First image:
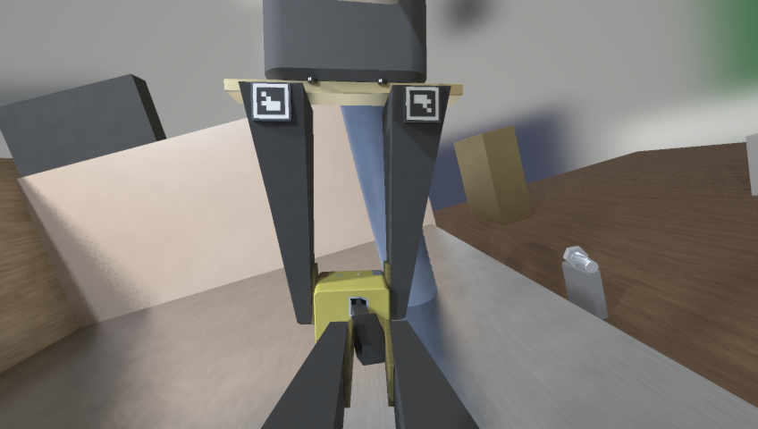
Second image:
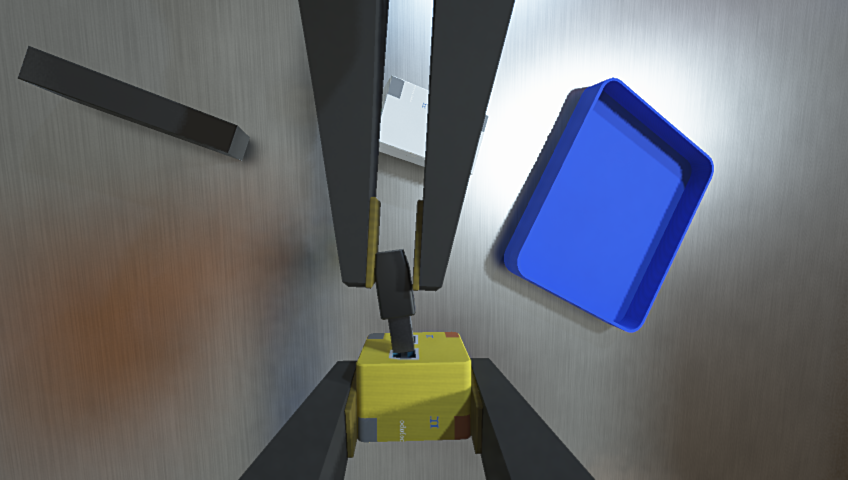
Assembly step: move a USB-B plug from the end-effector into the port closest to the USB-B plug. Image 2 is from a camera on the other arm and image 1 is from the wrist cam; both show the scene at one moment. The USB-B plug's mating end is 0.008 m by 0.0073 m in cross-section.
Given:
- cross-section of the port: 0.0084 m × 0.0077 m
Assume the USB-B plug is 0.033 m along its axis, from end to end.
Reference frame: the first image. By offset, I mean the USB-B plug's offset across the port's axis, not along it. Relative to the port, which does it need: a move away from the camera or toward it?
toward
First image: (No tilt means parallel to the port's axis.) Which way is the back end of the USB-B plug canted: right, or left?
It's canted right.
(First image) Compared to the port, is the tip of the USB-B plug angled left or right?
Left.
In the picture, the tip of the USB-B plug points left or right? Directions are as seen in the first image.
left
